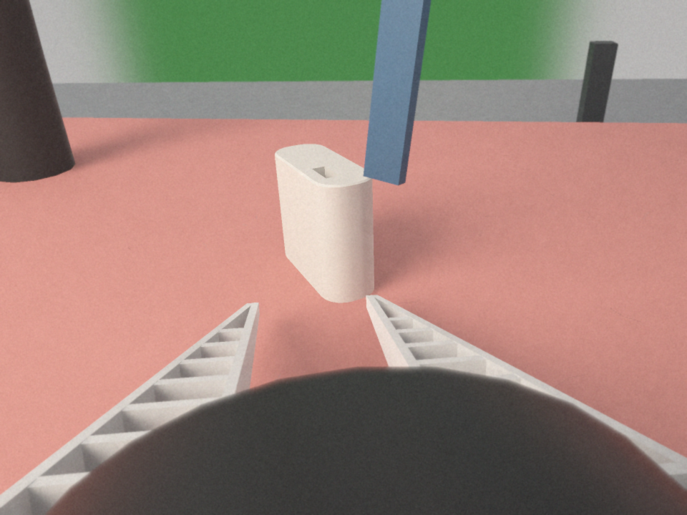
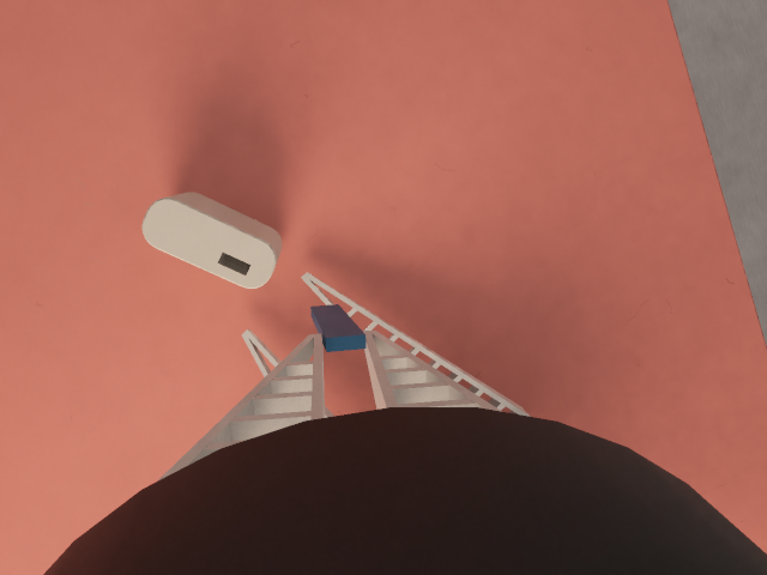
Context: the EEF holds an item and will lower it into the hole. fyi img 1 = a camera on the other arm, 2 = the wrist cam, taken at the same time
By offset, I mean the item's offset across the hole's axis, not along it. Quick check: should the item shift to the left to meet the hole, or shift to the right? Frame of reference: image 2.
It should shift to the left.
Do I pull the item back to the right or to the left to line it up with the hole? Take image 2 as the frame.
left
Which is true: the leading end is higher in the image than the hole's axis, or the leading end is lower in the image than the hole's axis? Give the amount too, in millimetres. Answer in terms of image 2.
lower, 18.7 mm
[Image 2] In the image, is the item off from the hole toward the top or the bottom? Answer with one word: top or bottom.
bottom
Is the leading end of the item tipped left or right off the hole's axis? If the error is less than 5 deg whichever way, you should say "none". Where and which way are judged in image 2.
none
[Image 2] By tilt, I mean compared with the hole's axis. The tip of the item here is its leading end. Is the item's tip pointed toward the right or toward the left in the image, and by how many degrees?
Toward the left, 4°
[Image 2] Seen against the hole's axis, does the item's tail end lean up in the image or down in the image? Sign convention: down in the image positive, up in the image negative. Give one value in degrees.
-7
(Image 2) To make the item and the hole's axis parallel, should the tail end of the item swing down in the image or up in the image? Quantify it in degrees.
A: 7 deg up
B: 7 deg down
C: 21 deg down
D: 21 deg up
B
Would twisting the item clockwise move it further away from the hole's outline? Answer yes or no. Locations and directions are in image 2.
No
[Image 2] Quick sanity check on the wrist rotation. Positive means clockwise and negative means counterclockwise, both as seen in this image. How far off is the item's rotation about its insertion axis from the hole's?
-29°
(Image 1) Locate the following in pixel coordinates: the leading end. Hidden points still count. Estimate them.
[384, 179]
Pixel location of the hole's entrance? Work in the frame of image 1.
[325, 172]
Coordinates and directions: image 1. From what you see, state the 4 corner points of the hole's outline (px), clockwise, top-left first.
[311, 168], [324, 166], [339, 175], [326, 178]
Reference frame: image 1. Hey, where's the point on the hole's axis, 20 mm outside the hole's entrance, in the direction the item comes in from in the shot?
[321, 116]
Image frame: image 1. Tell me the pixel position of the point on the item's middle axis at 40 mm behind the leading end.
[402, 28]
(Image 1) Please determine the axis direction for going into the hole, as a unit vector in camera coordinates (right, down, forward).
[0.04, 0.88, 0.47]
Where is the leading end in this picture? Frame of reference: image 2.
[324, 310]
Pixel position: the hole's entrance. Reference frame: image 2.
[234, 264]
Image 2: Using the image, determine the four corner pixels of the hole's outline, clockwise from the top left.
[222, 252], [250, 265], [245, 275], [217, 263]
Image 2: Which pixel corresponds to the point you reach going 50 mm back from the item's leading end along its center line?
[337, 329]
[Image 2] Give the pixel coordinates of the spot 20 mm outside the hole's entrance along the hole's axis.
[227, 273]
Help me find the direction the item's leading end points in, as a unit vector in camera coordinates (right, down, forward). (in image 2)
[-0.17, -0.09, 0.98]
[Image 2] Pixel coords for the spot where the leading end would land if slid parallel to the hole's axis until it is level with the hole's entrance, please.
[324, 304]
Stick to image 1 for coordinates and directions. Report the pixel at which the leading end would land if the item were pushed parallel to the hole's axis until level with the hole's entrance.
[384, 210]
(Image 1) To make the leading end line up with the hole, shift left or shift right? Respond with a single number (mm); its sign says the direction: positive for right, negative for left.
-18.8
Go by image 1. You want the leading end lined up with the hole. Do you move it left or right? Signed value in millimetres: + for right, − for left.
-18.8
